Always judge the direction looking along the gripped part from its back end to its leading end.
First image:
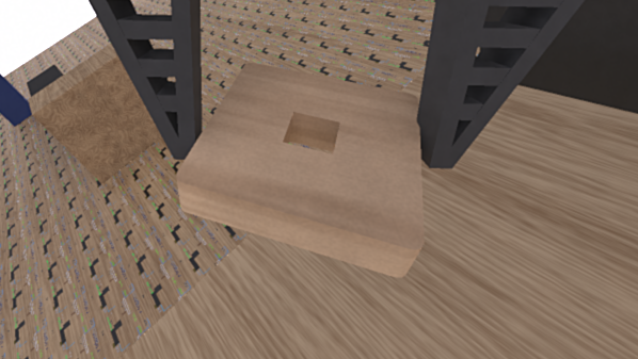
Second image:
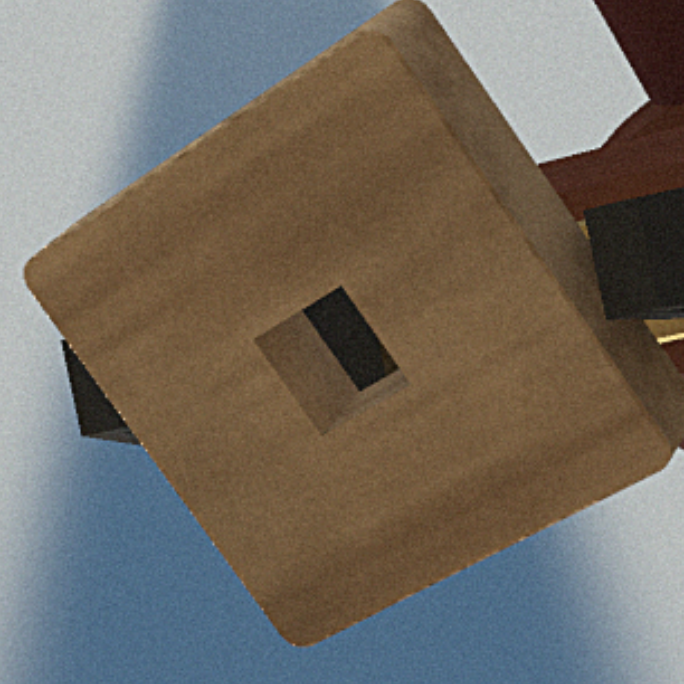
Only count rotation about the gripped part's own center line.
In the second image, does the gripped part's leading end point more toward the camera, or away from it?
toward

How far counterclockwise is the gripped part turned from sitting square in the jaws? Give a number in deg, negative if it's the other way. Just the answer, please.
-16
